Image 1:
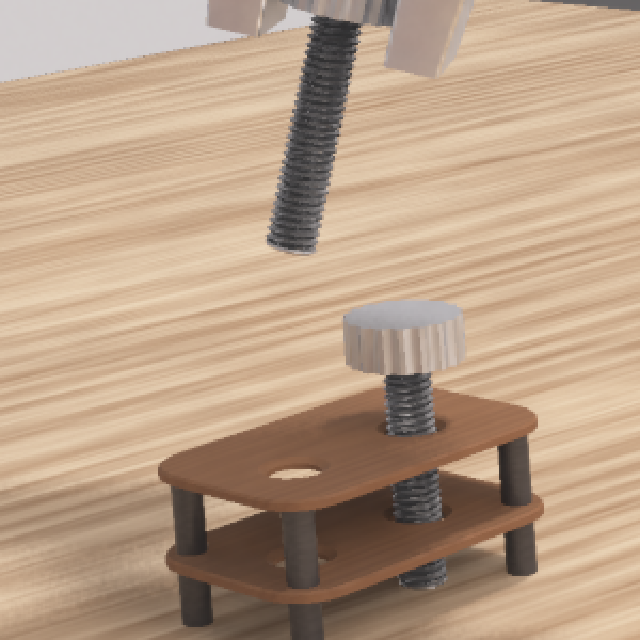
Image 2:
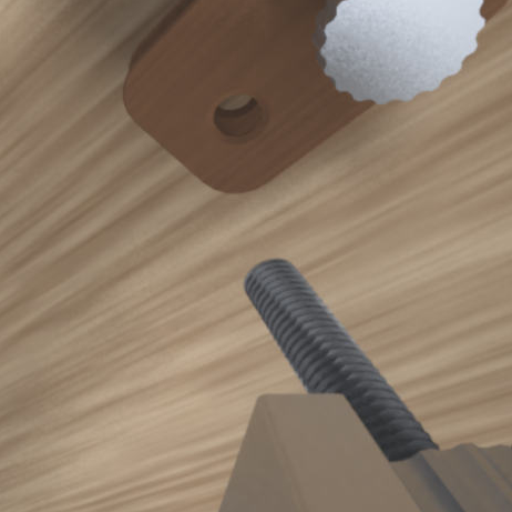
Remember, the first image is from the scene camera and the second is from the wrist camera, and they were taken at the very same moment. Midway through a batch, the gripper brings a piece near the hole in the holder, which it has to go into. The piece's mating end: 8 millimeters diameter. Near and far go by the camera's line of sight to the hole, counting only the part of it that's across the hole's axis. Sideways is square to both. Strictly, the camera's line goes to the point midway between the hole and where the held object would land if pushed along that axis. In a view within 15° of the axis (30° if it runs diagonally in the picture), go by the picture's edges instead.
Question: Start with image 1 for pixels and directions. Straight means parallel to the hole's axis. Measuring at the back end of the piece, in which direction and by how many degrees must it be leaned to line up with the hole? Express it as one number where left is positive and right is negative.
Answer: +16°
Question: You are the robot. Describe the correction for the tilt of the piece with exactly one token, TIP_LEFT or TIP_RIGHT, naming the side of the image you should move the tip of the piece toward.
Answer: TIP_RIGHT
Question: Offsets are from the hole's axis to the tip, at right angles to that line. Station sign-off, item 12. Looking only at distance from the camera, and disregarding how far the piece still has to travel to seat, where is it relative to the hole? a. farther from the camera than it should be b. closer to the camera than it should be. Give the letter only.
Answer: b
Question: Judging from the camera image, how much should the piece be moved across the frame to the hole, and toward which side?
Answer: 2.1 mm toward the left
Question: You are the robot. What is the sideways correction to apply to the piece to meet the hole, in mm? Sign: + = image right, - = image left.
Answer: -2.1 mm
